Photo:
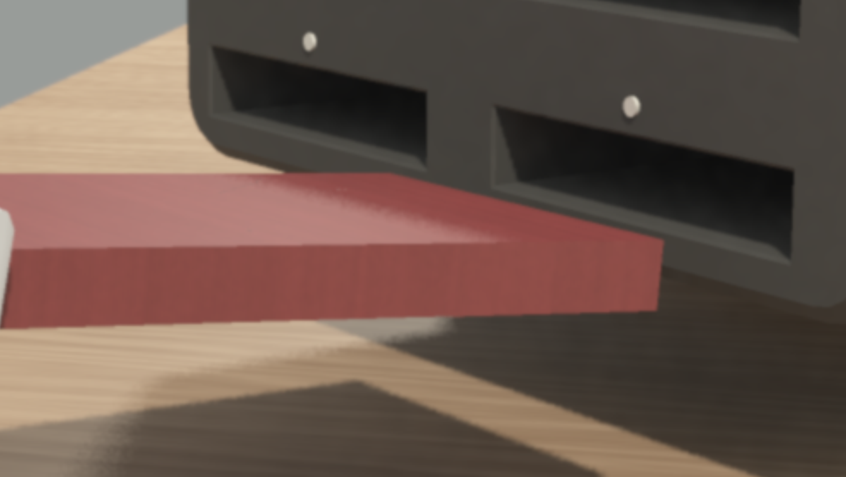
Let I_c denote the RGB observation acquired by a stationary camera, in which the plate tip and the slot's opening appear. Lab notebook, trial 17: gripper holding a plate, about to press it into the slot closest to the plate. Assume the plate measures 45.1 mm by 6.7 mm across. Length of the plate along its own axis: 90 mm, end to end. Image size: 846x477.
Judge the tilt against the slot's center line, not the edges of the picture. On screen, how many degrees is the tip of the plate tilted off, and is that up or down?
6°, down
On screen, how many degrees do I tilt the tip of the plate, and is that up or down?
6°, up
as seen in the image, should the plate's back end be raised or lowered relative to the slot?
it should be lowered.
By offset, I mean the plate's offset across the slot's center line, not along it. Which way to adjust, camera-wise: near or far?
Near.
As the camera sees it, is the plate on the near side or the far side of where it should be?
the far side
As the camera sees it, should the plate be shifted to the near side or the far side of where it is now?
the near side
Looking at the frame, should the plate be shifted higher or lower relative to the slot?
Higher
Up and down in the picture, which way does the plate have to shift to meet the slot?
Up
